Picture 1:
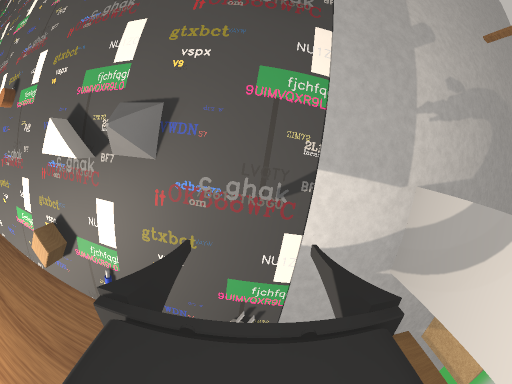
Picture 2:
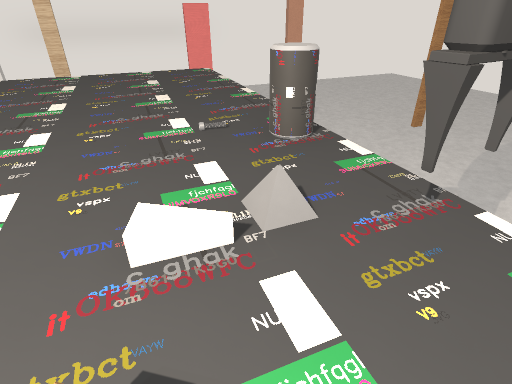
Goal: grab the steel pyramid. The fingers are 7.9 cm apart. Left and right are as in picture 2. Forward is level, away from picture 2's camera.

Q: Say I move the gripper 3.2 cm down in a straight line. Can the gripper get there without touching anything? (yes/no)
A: yes
